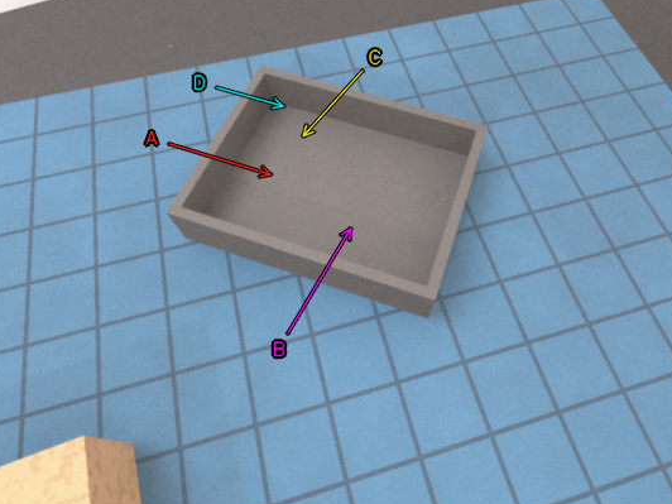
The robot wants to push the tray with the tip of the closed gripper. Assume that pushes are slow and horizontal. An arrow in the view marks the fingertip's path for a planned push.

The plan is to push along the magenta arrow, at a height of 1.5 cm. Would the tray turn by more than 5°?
Yes
